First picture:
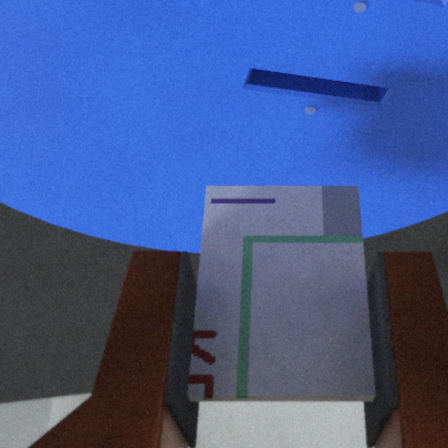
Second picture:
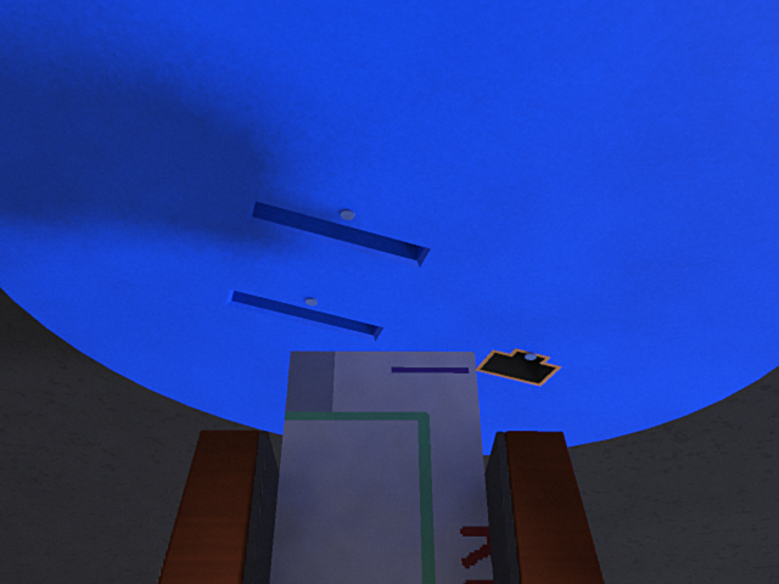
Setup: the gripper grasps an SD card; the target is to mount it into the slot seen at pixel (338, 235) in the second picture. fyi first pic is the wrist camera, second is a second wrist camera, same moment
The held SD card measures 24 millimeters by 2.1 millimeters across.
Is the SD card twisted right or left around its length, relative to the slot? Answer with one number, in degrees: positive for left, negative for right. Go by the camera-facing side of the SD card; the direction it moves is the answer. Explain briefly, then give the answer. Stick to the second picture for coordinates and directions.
Across its leading end, its midline runs from x=291, y=354 to x=473, y=354
Matched to the slot, that would run from x=292, y=339 to x=467, y=368
So it's rolled about 17° left
So: 17

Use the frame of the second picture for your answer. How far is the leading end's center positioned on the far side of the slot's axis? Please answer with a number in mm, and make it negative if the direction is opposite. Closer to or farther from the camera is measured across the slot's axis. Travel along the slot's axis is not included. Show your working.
The second picture: leading end at x=382, y=354, slot at x=338, y=235
The first picture: leading end at x=282, y=188, slot at x=319, y=88
Let g be the gap along the axis, d the offset away from the second picture's camera, and s the offset to the right in the second picture
s ≈ 8.5 mm
In the second picture it looks 14.4 mm out along the axis: 0.79 g + 0.61 d - 0.03 s = 14.4
In the first picture it looks 14.4 mm out along the axis: 0.73 g - 0.65 d - 0.19 s = 14.4
Solving: g = 20.1 mm, d = -2.0 mm
So: -2.0

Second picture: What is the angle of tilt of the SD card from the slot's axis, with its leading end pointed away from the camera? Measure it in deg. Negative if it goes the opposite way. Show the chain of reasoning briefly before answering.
If it were straight, the SD card would be seen about 61° from end-on
It's seen about 58° from end-on
Its rear end leans 61 - 58 = 3° towards the camera, so its leading end points away from the camera
So: 3
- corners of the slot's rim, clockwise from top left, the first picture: x=252, y=71, x=389, y=90, x=381, y=105, x=247, y=86
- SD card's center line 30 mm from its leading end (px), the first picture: x=281, y=383
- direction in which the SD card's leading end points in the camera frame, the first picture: [0.00, -0.80, 0.60]
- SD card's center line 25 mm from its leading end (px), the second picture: x=381, y=544
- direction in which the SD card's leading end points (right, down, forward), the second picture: [0.00, -0.80, 0.60]
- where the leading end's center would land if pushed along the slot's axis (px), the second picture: x=397, y=235
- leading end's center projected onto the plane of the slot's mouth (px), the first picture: x=271, y=96
